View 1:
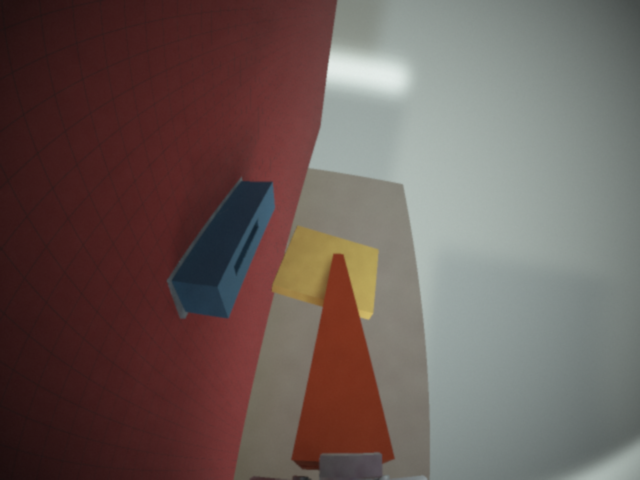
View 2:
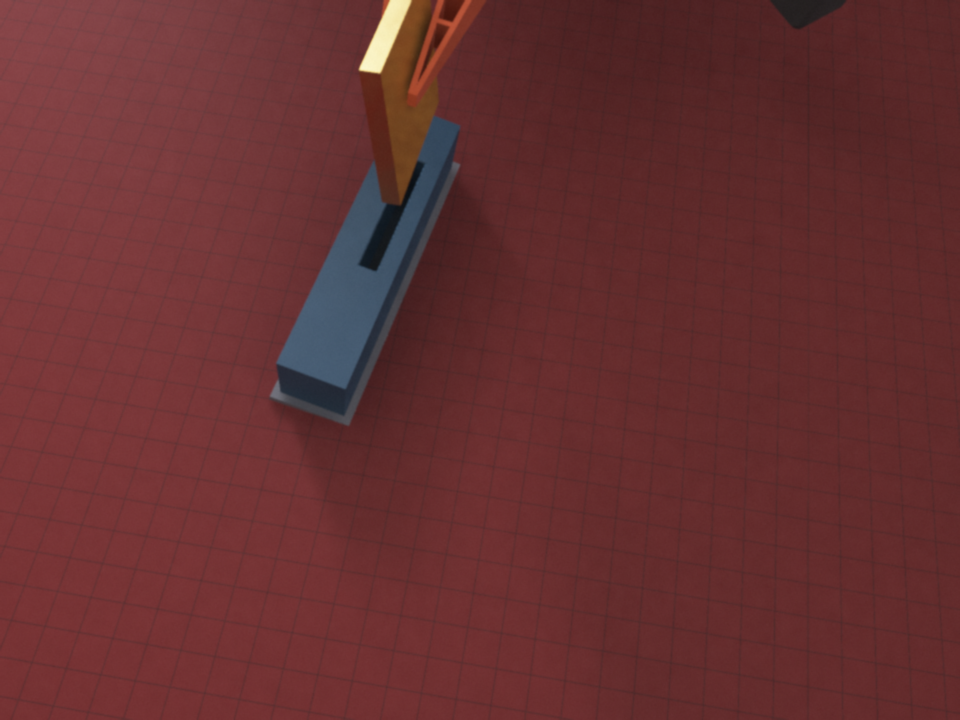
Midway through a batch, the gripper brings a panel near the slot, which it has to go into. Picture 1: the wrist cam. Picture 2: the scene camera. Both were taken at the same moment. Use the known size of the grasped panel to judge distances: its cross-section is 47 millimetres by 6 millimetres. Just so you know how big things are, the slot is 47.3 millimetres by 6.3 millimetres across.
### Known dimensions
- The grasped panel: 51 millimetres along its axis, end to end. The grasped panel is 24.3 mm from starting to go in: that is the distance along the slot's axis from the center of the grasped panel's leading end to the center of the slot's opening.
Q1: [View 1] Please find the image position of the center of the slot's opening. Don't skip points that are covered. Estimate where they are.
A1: (248, 244)
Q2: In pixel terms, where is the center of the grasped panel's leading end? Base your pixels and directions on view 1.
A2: (285, 255)
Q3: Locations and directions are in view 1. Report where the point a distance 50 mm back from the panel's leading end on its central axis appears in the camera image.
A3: (373, 281)
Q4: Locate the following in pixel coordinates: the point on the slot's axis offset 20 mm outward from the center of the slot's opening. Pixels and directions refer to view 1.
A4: (281, 246)
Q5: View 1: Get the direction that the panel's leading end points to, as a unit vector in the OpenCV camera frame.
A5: [-0.96, -0.28, 0.00]
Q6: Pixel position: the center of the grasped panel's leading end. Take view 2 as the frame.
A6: (411, 150)
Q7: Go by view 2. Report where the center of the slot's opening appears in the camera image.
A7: (393, 212)
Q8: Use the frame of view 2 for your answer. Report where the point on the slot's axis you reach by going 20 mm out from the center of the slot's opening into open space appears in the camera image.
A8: (397, 178)
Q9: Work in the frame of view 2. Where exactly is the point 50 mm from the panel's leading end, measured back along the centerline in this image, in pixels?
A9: (394, 16)
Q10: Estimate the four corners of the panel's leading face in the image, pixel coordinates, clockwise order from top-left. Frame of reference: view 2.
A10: (421, 99), (438, 102), (400, 205), (381, 202)
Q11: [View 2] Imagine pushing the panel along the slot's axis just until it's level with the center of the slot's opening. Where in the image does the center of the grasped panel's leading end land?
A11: (405, 192)
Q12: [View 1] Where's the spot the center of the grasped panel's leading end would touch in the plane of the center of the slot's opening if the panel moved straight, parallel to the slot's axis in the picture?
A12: (242, 252)
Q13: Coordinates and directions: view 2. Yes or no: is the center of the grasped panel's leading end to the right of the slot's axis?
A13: yes
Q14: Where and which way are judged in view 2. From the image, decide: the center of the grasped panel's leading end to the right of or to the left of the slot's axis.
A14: right
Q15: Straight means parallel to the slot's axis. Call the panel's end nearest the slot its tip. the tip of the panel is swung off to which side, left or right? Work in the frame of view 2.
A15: right
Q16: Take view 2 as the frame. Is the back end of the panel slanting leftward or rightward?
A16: It slants leftward.
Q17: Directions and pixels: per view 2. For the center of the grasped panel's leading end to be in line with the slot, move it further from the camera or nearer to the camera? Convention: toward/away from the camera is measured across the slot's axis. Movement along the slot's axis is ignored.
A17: nearer
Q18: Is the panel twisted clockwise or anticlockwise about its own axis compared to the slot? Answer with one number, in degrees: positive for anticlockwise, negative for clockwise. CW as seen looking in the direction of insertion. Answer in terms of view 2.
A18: 5
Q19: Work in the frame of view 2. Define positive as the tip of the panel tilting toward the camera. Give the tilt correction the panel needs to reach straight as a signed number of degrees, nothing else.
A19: -8
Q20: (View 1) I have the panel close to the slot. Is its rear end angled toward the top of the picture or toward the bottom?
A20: Bottom
